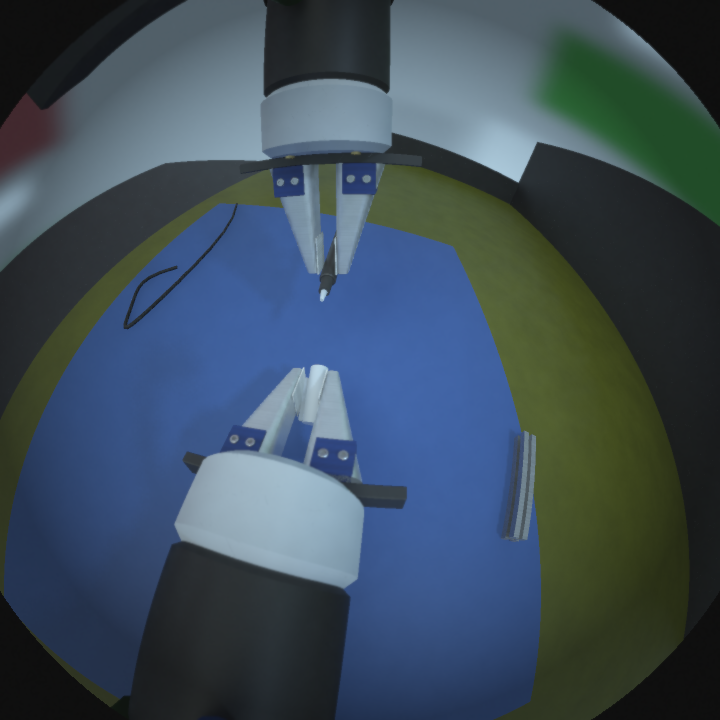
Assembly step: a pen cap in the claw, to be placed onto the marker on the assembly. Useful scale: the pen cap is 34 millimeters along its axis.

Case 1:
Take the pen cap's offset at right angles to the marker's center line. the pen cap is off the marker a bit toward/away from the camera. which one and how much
away, 29 mm
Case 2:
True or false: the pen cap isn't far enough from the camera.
False
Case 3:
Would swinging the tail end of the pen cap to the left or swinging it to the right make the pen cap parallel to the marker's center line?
Left
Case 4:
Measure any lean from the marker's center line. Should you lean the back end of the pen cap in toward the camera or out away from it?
toward
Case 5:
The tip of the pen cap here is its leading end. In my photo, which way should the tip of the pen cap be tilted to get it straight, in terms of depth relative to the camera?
Away from the camera
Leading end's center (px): (319, 368)
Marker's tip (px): (321, 300)
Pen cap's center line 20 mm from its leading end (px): (314, 400)
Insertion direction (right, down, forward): [0.10, -0.83, 0.55]
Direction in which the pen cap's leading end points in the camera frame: [0.09, -0.91, 0.42]
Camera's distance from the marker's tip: 15.0 cm
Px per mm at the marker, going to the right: 1.8
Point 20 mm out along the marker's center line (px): (314, 326)
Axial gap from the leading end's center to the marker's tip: 26 mm
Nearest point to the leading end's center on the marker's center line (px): (311, 335)
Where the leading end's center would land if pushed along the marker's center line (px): (327, 334)
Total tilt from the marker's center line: 9°
